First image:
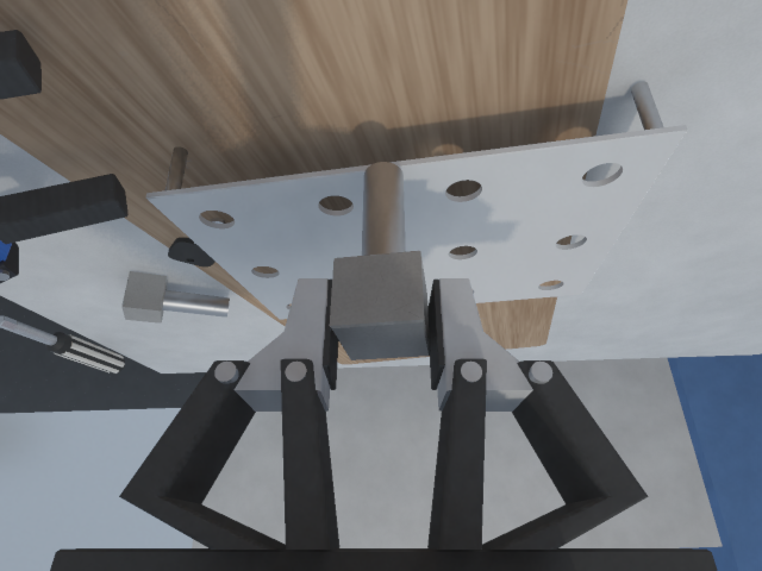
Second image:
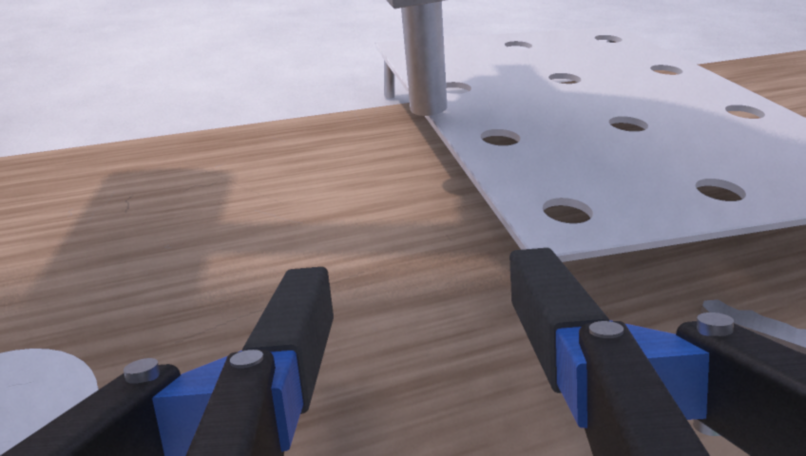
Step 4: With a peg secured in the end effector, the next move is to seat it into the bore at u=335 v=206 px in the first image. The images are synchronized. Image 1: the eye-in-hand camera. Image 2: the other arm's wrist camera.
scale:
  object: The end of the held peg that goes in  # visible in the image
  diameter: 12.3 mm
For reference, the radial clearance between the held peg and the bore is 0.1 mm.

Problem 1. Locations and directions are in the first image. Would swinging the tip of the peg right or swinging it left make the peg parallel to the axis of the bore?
left
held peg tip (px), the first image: [383, 176]
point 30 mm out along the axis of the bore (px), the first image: [334, 282]
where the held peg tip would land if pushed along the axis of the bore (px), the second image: [428, 117]
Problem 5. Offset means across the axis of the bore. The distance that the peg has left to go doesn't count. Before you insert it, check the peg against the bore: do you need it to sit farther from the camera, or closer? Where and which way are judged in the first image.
Farther
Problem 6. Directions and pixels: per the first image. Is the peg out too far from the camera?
No
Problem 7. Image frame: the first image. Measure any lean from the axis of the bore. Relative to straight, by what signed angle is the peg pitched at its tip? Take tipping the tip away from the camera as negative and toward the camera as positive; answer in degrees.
-6°
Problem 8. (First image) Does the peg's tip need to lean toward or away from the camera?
It needs to lean toward the camera.
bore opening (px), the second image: [500, 137]
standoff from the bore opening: 3.6 mm
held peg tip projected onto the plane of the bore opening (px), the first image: [383, 167]
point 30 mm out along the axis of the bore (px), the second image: [510, 40]
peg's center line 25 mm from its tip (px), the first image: [383, 242]
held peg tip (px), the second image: [428, 107]
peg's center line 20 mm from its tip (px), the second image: [424, 48]
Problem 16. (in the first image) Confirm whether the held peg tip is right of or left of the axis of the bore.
right
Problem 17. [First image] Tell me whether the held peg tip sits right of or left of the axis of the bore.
right
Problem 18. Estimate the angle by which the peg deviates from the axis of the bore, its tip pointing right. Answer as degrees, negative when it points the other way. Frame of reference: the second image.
5
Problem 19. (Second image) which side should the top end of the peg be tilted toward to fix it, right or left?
right
